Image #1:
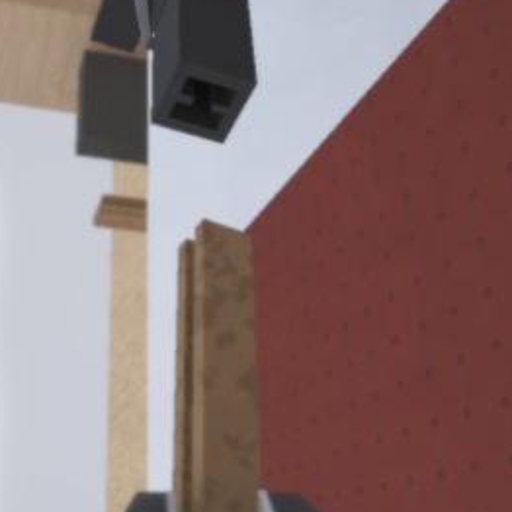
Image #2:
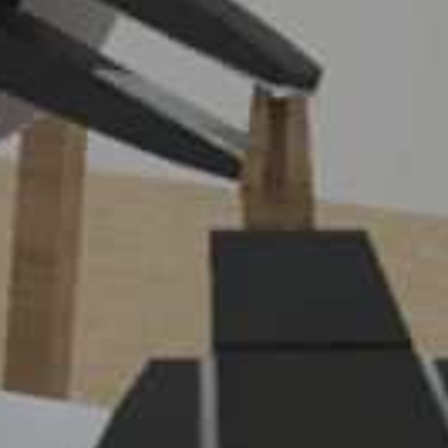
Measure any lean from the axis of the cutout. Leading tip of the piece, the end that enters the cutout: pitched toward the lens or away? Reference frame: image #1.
Toward the lens
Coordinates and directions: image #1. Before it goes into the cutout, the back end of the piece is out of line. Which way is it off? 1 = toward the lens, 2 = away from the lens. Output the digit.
2
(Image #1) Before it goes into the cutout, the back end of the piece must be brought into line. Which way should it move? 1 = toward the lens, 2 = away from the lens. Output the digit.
1
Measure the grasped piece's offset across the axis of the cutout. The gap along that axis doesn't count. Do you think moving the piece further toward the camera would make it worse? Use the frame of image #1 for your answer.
No
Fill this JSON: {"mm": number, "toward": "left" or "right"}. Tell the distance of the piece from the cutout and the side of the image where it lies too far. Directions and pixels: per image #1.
{"mm": 0.8, "toward": "right"}
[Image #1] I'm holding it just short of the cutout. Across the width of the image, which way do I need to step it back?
To the left.
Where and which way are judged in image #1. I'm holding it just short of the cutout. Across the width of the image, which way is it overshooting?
To the right.
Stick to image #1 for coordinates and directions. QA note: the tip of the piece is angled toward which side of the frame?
Right
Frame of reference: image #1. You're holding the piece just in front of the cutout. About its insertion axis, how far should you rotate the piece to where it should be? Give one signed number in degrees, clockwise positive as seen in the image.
-6°
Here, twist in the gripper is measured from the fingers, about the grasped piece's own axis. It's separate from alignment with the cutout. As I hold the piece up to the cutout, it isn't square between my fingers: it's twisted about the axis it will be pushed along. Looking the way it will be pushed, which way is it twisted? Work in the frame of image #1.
Clockwise
